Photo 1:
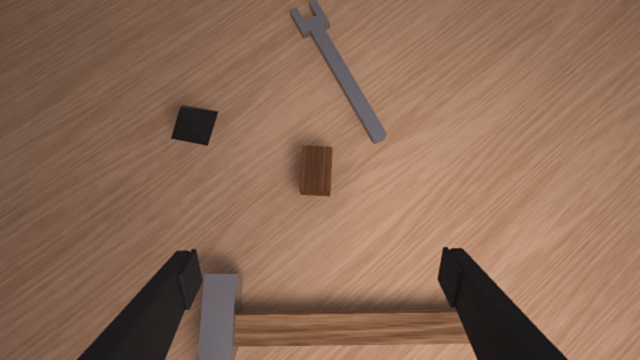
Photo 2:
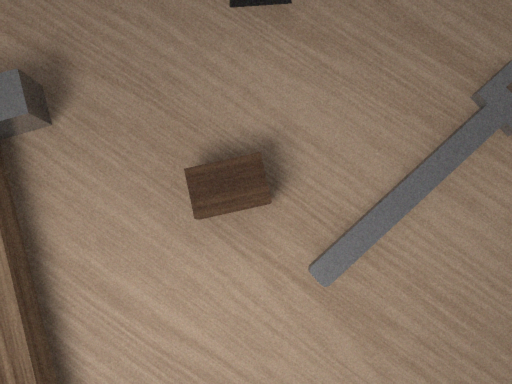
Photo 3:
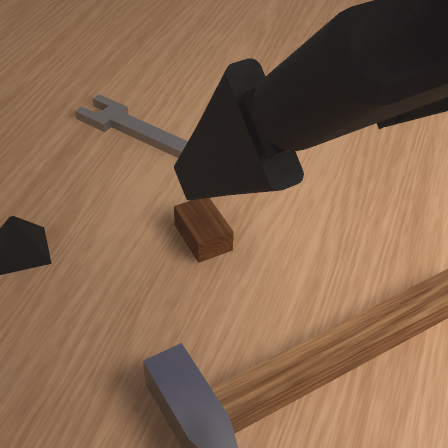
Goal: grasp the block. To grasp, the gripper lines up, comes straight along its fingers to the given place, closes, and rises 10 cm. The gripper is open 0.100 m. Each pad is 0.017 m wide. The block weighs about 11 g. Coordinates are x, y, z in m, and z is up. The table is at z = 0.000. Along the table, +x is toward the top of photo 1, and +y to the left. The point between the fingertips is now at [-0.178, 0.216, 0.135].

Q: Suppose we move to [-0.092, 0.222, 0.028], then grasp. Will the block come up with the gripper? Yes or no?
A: No
